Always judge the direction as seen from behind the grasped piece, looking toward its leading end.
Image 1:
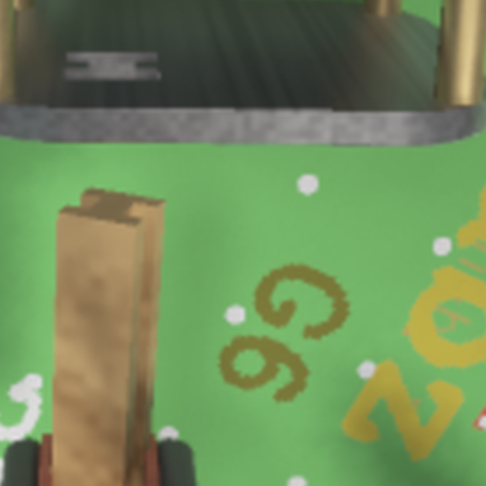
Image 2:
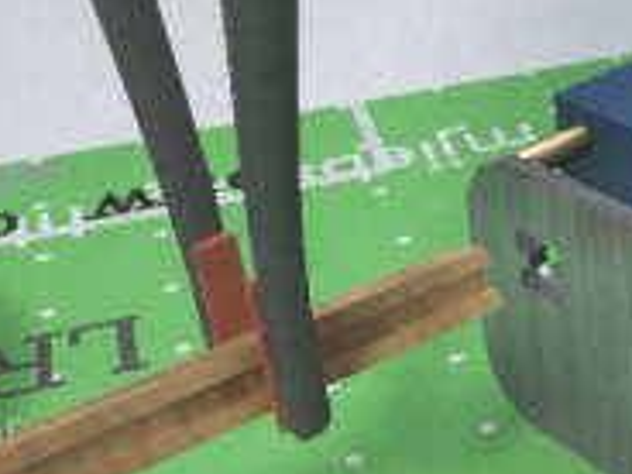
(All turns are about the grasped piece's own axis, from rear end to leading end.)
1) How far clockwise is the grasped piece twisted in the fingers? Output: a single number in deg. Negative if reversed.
-22
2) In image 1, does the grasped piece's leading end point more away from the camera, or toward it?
toward
